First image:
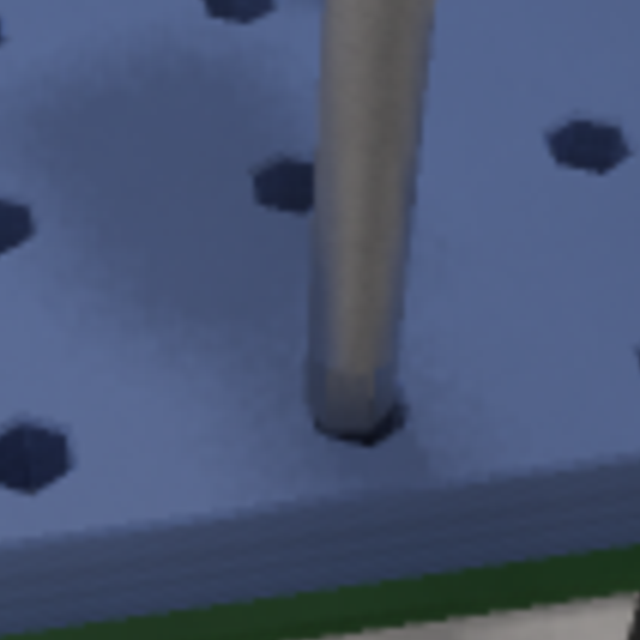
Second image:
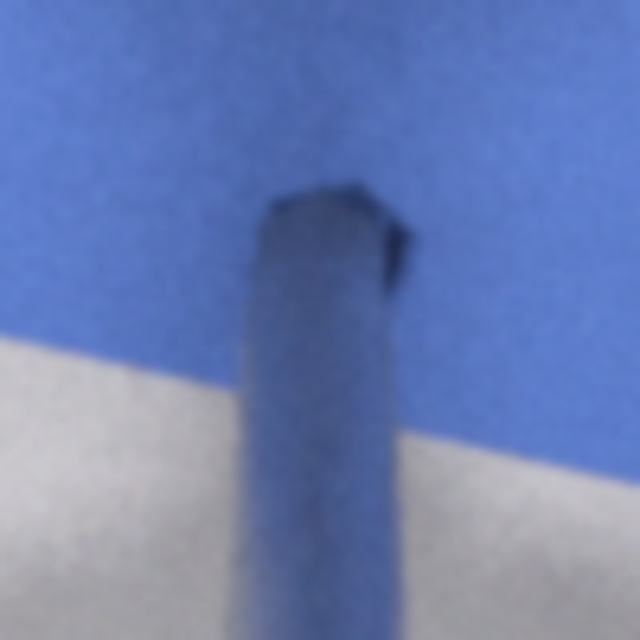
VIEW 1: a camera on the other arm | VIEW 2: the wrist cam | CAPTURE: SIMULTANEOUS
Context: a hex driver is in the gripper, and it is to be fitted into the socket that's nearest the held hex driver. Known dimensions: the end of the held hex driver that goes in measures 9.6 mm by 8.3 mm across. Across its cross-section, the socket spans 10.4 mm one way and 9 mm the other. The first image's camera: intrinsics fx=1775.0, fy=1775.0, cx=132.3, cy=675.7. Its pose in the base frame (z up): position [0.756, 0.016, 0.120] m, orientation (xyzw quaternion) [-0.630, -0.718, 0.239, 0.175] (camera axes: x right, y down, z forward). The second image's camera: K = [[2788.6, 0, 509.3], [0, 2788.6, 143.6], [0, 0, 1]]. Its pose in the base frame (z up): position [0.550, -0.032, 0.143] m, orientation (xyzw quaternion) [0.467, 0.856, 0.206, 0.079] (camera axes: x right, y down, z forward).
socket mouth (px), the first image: (359, 407)
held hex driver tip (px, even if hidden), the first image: (348, 406)
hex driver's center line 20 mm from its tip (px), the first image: (359, 265)
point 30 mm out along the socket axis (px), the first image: (377, 186)
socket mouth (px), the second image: (334, 258)
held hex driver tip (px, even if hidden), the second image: (319, 252)
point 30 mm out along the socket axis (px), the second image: (335, 502)
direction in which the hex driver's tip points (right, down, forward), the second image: [-0.06, -0.43, 0.90]
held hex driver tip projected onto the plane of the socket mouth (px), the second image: (319, 251)
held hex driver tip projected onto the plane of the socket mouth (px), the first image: (348, 407)
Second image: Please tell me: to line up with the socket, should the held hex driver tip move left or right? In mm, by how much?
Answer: 1 mm right
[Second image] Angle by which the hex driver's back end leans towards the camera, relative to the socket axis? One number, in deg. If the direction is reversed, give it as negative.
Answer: 0.0
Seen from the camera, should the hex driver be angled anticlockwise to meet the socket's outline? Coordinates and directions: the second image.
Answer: No
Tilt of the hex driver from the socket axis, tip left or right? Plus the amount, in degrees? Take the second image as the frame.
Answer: 0.0 degrees
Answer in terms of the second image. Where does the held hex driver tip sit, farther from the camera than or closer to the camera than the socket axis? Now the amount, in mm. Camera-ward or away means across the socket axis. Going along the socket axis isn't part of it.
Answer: 1 mm closer
